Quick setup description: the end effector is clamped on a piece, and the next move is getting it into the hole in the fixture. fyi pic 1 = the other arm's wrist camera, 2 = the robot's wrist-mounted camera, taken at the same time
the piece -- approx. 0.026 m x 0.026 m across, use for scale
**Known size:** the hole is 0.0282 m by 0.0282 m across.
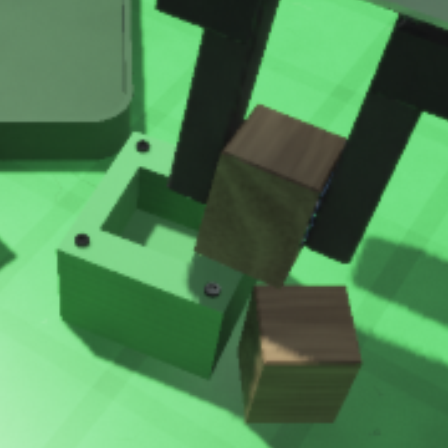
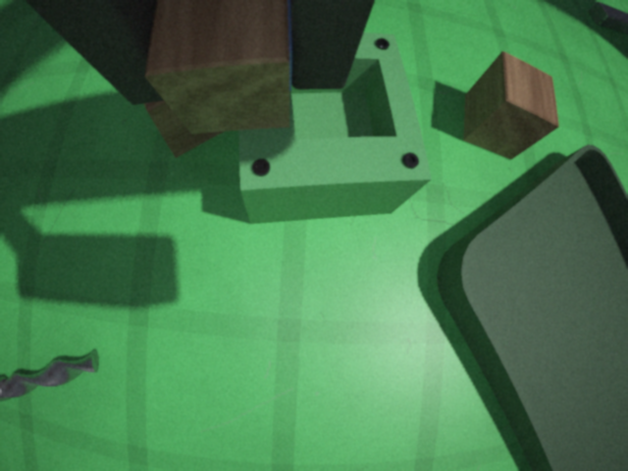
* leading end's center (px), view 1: [252, 244]
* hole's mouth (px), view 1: [163, 212]
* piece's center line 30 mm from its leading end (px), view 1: [281, 160]
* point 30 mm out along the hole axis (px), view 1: [170, 137]
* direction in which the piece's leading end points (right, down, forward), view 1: [-0.12, 0.65, 0.75]
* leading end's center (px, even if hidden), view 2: [240, 87]
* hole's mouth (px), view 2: [341, 94]
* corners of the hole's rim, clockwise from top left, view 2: [288, 58], [378, 58], [397, 136], [296, 139]
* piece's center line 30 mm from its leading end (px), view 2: [222, 23]
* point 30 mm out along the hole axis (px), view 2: [364, 20]
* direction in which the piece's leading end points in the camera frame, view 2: [-0.07, 0.04, 1.00]
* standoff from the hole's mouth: 2.7 mm
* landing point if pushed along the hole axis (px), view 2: [241, 92]
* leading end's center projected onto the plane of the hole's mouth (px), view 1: [251, 250]

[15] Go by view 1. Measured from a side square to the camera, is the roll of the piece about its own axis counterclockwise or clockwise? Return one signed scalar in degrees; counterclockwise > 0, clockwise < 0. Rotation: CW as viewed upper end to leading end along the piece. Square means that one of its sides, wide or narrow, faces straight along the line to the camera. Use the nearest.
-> -8

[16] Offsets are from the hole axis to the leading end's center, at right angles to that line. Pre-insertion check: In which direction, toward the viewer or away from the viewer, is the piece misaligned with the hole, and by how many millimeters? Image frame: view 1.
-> Toward the viewer, 9.3 mm

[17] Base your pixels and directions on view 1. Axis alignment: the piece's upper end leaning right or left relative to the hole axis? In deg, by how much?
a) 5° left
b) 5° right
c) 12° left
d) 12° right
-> b

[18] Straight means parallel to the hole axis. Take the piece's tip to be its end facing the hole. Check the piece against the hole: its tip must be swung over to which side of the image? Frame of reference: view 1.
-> Right

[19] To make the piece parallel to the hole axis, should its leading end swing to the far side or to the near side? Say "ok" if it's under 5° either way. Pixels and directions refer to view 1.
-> far side

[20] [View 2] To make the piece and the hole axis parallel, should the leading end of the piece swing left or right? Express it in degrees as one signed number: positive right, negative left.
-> -2

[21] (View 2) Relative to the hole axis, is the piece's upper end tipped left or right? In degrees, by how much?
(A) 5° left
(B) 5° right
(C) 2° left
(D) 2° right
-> C
